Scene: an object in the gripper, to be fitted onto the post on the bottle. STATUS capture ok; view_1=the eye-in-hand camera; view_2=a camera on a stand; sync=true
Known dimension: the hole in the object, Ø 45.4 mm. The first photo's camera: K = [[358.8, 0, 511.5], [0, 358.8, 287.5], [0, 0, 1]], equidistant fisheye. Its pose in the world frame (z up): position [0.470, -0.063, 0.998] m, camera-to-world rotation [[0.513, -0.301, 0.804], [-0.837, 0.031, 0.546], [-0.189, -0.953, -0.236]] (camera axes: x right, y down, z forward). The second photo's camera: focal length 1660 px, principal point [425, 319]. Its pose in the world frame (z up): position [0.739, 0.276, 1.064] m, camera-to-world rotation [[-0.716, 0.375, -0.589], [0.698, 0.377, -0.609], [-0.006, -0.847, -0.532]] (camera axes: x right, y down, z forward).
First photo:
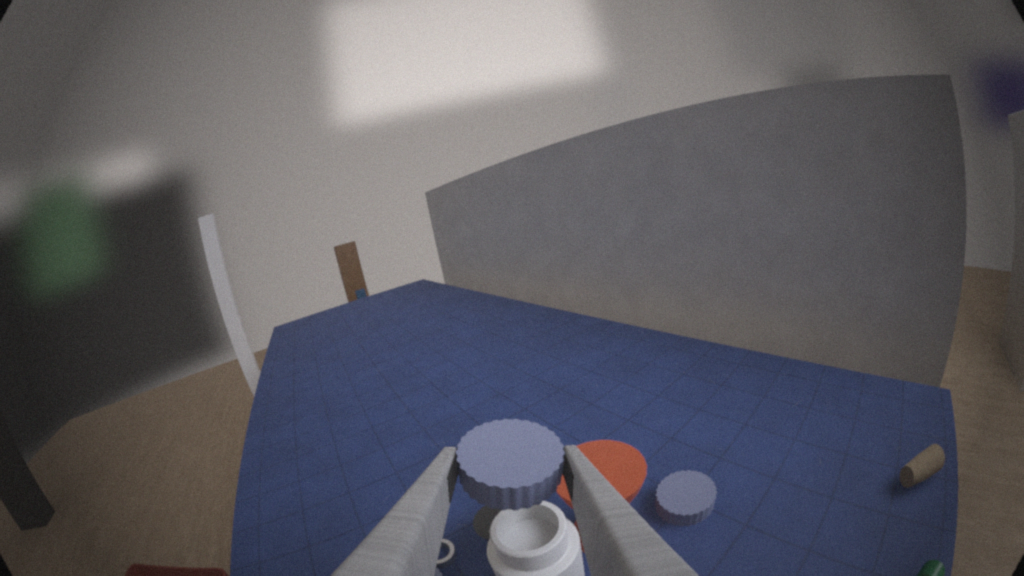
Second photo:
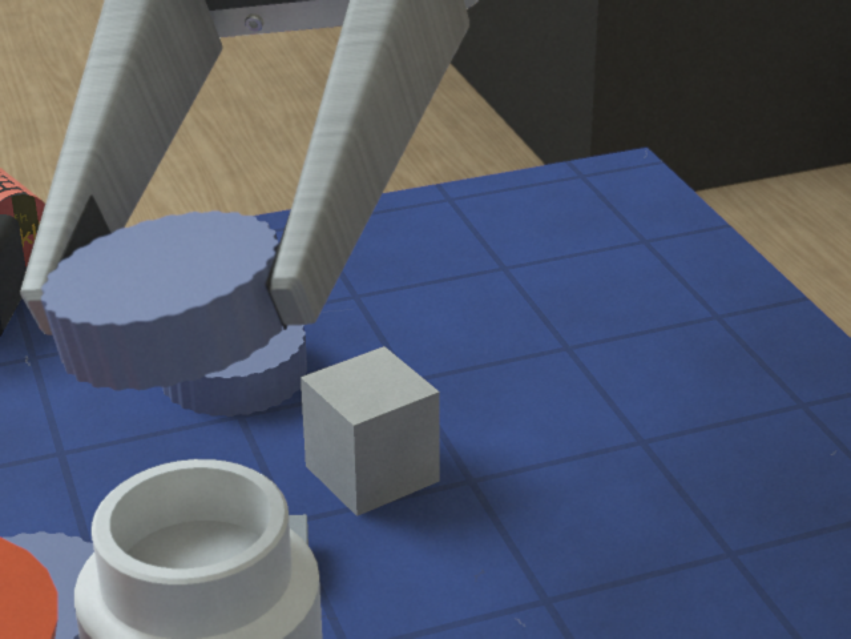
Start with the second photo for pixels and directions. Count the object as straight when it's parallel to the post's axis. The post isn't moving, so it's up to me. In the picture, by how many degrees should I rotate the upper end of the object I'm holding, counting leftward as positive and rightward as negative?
-9°
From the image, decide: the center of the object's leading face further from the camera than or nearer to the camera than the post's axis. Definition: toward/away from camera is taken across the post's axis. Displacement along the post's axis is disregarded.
further
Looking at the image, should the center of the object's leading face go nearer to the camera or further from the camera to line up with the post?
nearer
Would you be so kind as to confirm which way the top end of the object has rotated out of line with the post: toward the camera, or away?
Away
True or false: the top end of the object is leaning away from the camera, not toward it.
True
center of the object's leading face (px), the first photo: [510, 472]
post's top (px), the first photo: [527, 526]
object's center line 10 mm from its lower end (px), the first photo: [510, 457]
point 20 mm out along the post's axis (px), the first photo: [521, 505]
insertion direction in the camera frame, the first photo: [0.19, 0.95, 0.24]
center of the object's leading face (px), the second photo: [177, 327]
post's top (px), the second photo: [190, 516]
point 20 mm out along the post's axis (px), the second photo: [183, 444]
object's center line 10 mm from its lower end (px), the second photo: [165, 286]
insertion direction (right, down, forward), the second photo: [0.01, 0.85, 0.53]
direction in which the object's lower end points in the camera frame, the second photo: [0.18, 0.87, 0.47]
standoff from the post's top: 49 mm
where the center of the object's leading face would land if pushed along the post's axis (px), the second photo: [195, 508]
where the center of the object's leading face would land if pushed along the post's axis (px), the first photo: [527, 529]
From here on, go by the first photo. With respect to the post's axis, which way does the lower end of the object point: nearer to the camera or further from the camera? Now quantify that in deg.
3 deg further
